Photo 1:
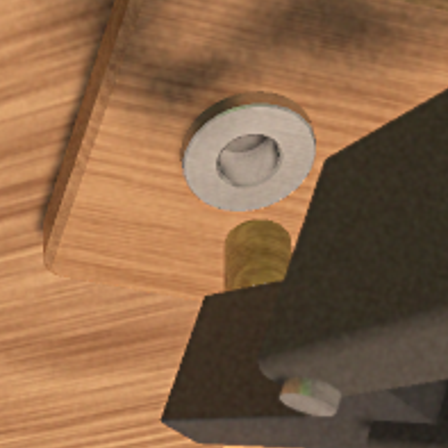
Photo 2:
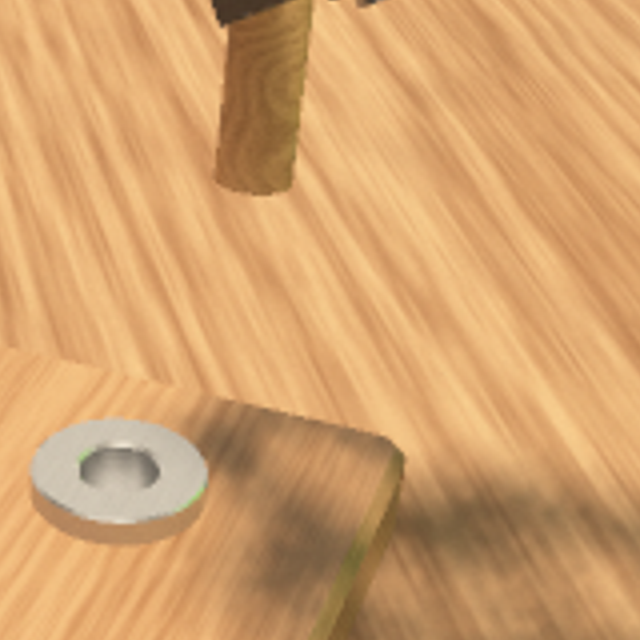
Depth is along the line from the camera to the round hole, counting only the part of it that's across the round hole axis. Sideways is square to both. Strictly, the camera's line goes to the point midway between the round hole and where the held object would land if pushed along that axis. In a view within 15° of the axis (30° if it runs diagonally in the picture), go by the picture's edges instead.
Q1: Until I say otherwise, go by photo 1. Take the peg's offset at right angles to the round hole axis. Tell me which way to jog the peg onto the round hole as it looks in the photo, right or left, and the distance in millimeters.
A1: Right, 1.4 millimeters

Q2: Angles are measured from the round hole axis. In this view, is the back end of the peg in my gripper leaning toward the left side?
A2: Yes

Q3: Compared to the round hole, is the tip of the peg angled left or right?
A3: Right.

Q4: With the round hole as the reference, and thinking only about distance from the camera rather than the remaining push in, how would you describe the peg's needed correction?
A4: Further from the camera

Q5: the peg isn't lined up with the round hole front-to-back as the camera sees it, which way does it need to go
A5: back, away from the camera
